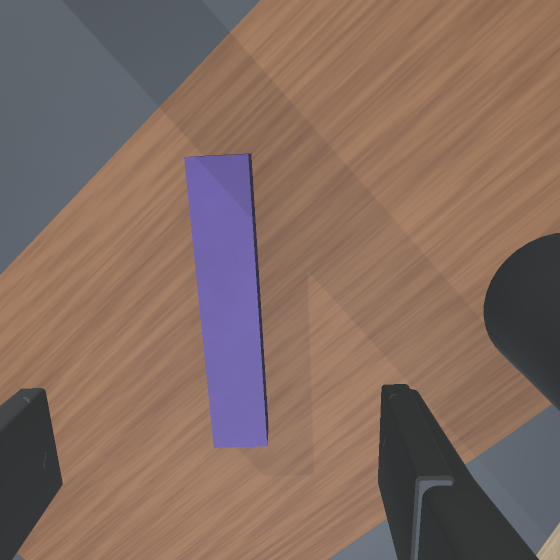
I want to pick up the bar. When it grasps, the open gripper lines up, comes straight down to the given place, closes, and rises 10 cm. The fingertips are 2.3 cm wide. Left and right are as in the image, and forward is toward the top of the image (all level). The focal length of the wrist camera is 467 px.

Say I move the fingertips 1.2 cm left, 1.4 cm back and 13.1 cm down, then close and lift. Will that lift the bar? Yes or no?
Yes

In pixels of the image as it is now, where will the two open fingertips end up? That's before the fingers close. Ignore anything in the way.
(161, 307) and (308, 305)
